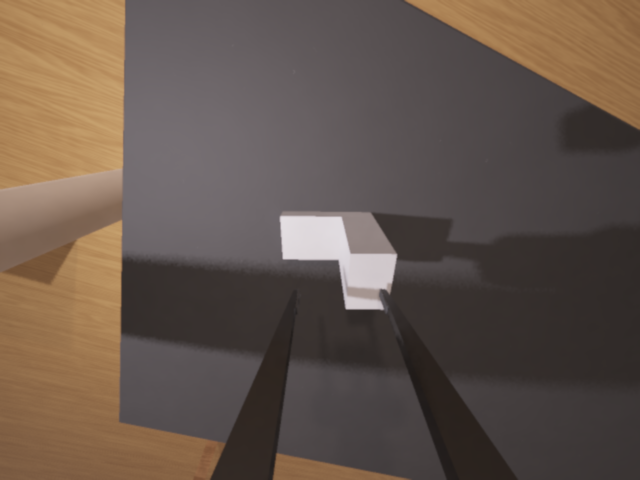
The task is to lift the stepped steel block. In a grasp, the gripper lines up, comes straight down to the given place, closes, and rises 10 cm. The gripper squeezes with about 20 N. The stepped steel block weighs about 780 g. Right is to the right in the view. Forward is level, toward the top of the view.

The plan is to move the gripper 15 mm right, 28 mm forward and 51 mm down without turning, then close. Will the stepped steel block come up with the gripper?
No.

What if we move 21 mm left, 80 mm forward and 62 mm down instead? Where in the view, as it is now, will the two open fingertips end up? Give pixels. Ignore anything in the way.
(272, 136) and (339, 136)

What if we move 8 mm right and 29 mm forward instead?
(313, 247) and (400, 246)
